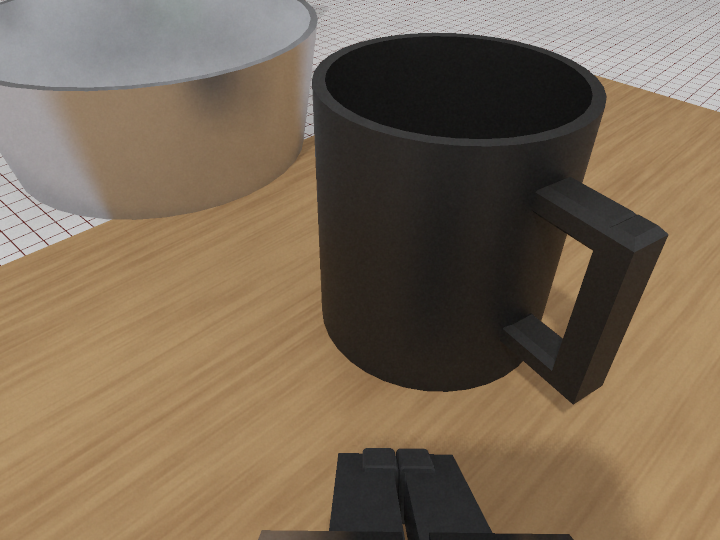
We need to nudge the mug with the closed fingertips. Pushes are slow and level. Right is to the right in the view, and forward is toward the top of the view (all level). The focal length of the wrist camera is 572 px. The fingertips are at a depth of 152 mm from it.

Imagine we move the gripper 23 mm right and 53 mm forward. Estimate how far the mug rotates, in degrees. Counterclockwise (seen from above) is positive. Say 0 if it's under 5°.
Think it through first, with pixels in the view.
The push goes from (395, 474) to (456, 331).
In the view, it goes mostly up.
The center of mass is at (450, 235). Projected to the push's height, it's at (441, 301).
The push's line passes right of the center of mass.
Pushing up, right of the center of mass, turns it counterclockwise.
Answer: 8

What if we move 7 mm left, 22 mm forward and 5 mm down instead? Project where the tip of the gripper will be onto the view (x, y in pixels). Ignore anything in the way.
(368, 415)

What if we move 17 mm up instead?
(397, 437)
